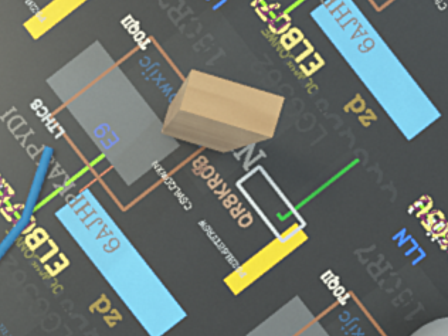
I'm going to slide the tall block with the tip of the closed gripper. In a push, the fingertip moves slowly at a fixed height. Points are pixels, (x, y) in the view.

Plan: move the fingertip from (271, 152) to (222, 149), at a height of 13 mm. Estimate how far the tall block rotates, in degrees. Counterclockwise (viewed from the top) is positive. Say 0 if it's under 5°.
-17

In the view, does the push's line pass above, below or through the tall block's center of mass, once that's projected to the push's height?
Below it

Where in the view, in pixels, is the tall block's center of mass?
(210, 118)

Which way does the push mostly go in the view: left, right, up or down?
left
